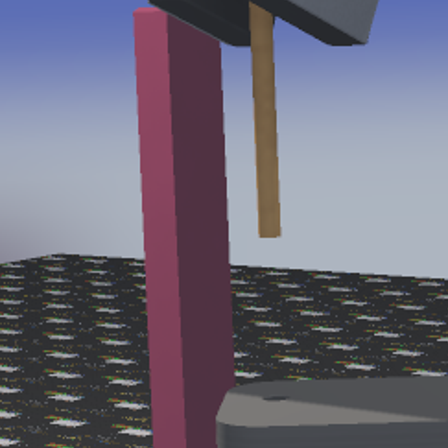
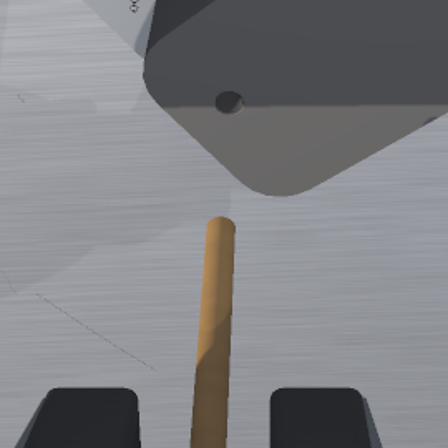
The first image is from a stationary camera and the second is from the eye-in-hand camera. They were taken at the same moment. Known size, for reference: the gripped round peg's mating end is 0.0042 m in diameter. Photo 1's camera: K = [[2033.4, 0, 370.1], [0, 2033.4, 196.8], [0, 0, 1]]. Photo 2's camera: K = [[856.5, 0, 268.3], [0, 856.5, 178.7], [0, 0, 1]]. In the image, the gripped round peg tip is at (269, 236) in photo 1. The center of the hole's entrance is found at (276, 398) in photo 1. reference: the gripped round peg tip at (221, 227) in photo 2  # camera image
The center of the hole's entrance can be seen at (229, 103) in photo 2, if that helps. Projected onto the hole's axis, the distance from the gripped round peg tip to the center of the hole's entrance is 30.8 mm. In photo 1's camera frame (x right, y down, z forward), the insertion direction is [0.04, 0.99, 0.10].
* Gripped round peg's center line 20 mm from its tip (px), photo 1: (265, 130)
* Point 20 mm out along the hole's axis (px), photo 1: (271, 293)
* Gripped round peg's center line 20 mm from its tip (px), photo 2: (214, 336)
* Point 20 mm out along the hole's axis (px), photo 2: (225, 179)
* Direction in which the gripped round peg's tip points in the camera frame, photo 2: [0.00, -0.66, 0.75]
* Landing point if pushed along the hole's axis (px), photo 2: (228, 102)
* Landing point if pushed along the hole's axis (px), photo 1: (276, 397)
